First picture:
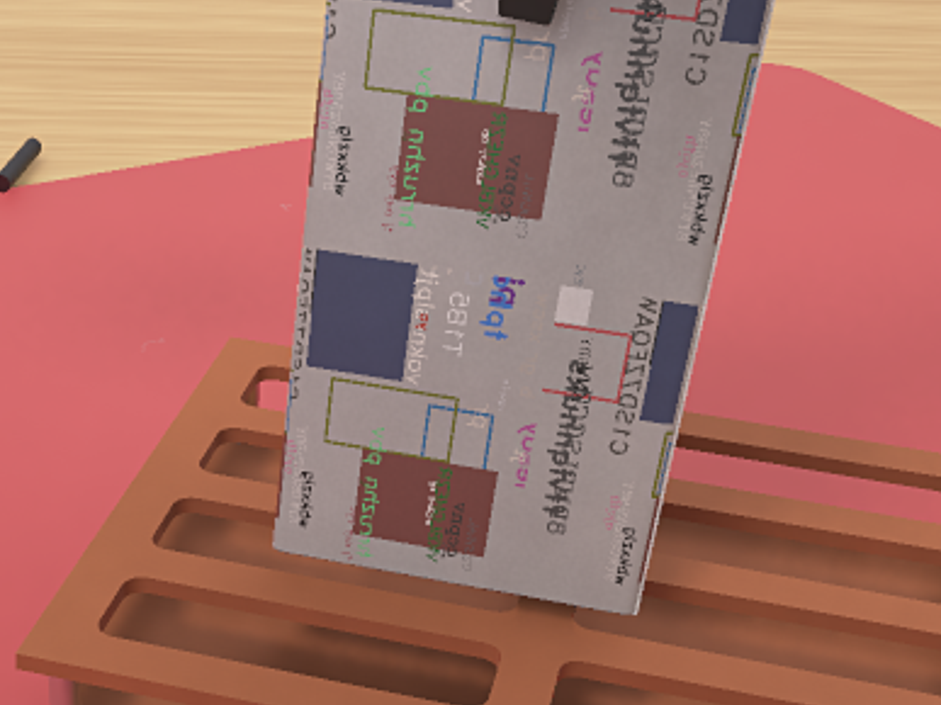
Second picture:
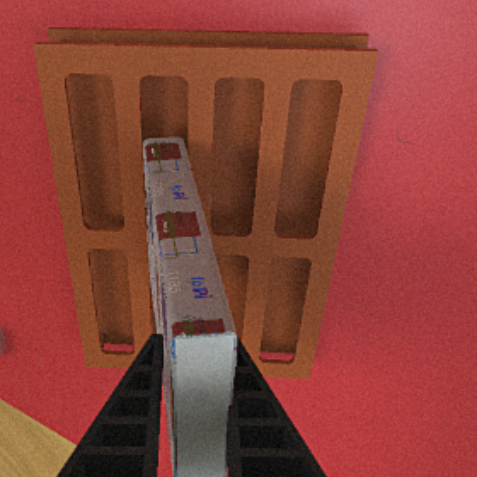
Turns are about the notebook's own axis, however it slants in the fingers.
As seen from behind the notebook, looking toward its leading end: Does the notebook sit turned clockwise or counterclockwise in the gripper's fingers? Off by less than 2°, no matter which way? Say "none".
none
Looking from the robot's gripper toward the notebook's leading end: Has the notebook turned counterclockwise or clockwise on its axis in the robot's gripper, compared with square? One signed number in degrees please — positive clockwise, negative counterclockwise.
0
